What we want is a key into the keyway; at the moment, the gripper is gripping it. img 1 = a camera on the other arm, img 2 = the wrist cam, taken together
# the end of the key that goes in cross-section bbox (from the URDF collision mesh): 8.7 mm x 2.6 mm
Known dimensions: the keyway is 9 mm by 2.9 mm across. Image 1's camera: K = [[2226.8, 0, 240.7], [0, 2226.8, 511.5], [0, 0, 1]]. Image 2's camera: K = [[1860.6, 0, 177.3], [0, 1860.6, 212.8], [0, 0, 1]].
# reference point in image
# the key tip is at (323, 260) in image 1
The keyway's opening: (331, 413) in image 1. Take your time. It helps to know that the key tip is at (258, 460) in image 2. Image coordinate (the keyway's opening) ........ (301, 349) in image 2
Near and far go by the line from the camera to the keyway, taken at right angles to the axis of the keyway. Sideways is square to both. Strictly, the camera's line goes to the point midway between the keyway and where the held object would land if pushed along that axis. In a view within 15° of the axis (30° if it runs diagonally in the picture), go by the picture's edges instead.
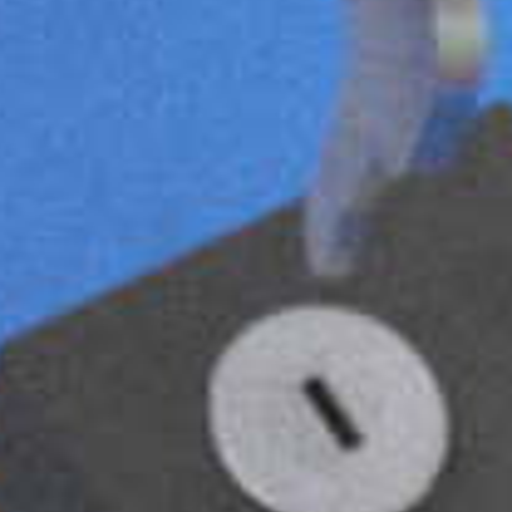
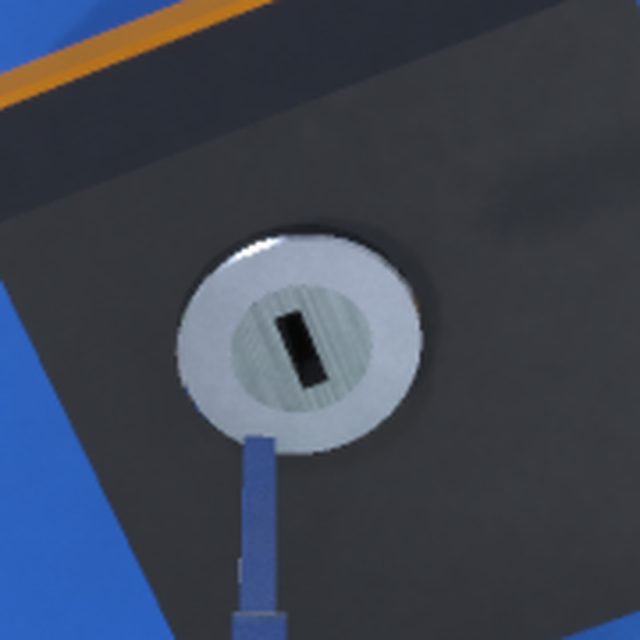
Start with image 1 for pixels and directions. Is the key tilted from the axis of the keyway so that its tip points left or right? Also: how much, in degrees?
Right, 4°
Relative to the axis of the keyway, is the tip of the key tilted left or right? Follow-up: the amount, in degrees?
Right, 4°
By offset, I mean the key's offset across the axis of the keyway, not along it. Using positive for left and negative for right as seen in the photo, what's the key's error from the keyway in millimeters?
+8 mm
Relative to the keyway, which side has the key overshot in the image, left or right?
Left
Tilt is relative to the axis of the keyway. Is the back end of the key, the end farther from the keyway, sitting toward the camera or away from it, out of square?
Toward the camera
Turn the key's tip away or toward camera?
toward
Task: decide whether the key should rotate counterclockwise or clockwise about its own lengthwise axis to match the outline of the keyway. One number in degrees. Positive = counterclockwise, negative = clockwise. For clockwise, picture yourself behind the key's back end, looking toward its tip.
22
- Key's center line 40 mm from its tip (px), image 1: (405, 25)
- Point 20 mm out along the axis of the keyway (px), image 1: (385, 325)
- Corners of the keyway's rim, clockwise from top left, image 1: (296, 384), (318, 373), (366, 442), (344, 454)
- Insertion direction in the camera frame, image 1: [-0.22, 0.38, 0.90]
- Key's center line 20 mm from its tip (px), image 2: (256, 600)
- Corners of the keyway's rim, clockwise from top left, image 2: (273, 318), (299, 308), (329, 380), (303, 390)
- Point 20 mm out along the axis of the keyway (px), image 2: (329, 450)
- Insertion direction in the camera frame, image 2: [-0.07, -0.40, 0.91]
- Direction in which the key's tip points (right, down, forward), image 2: [0.05, -0.43, 0.90]
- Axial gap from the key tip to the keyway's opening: 27 mm
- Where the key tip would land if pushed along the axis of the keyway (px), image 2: (229, 319)
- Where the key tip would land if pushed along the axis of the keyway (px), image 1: (255, 388)
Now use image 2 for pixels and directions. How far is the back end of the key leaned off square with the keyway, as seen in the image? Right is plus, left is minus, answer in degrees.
-7°
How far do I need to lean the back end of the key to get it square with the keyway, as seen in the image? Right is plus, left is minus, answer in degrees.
7°
